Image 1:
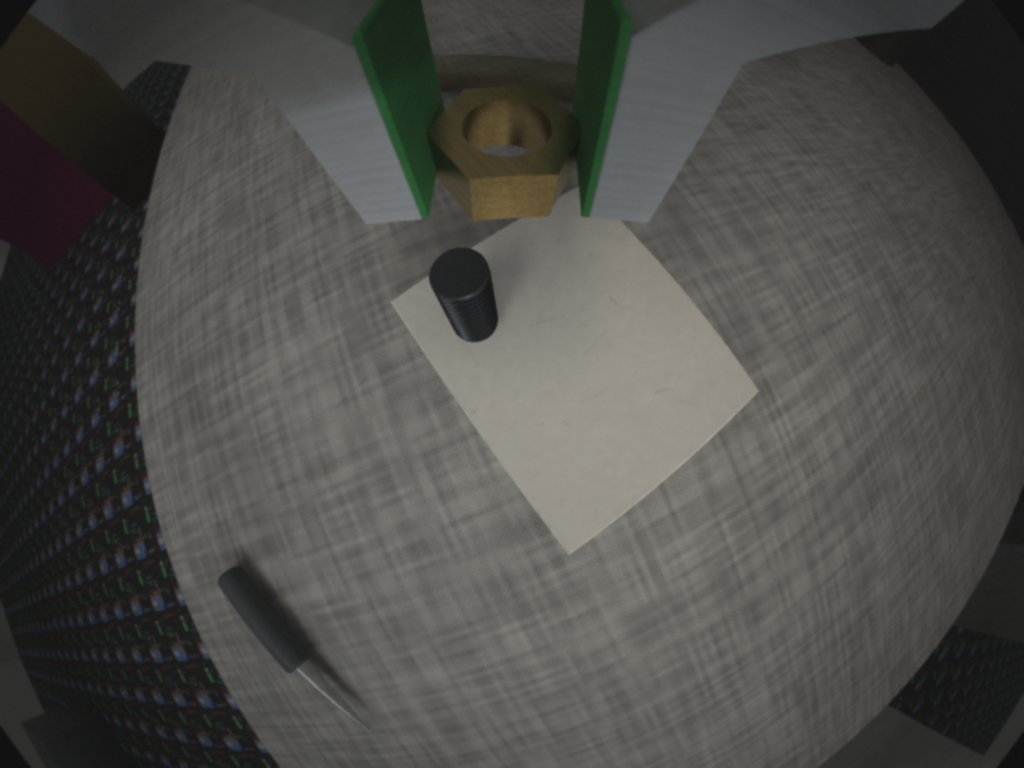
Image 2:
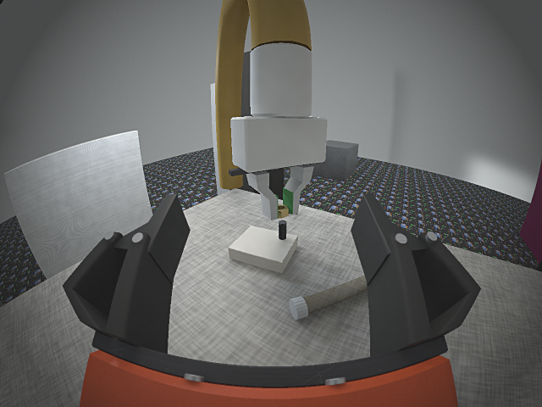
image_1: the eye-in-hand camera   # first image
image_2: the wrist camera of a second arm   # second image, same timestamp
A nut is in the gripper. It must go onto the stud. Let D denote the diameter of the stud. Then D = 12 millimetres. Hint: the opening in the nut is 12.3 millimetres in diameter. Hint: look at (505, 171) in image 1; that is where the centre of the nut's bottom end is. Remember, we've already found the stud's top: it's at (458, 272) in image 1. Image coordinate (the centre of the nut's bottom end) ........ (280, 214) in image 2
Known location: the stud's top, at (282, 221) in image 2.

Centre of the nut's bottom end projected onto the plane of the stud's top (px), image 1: (509, 231)
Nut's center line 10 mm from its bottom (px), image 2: (280, 207)
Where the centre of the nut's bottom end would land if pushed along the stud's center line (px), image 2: (280, 226)

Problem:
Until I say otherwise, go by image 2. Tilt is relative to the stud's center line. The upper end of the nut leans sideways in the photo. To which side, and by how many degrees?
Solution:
Left, 5°

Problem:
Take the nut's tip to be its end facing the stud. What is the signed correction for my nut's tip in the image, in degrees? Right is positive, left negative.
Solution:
-5°
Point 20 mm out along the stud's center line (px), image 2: (282, 209)

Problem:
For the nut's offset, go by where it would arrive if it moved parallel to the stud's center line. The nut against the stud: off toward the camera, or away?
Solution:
toward the camera

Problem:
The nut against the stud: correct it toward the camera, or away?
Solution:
away
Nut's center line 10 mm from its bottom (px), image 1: (506, 126)

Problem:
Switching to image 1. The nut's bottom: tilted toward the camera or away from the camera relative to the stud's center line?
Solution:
Away

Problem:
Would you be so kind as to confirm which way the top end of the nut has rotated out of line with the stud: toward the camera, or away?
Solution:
Toward

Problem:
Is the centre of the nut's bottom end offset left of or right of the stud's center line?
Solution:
Right

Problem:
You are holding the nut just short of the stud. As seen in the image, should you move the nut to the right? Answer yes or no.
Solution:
No

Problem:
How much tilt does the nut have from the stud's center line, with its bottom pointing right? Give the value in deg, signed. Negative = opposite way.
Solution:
-3
